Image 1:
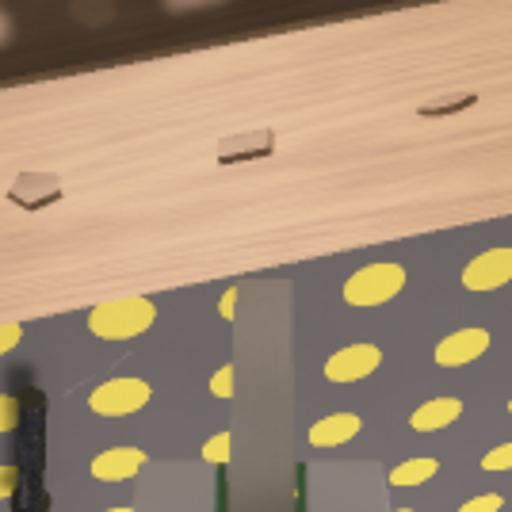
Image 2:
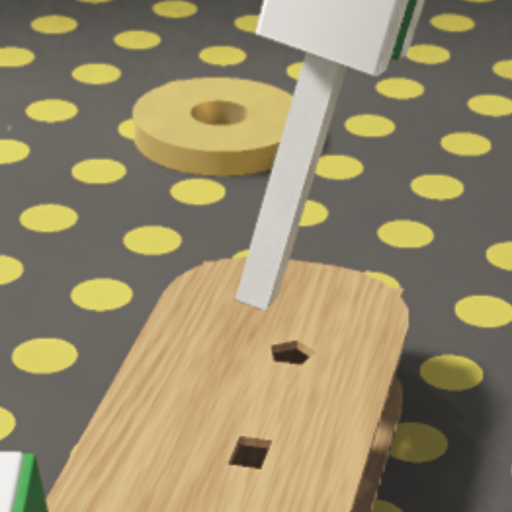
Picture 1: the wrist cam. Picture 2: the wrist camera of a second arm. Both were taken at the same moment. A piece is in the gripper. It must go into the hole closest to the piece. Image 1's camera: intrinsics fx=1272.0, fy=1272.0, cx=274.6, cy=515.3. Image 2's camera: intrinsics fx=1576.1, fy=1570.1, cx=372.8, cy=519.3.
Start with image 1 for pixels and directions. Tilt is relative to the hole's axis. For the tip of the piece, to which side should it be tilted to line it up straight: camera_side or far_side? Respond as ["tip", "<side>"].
["tip", "camera_side"]

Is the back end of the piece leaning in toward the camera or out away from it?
toward

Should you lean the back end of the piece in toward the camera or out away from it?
away

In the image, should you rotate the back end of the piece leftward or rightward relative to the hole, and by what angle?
Rightward, 11.7°

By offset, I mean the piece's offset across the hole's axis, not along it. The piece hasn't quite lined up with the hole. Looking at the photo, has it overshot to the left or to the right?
It has overshot to the left.

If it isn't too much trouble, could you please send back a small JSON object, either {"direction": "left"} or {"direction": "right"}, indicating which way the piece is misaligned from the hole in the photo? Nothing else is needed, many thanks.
{"direction": "left"}
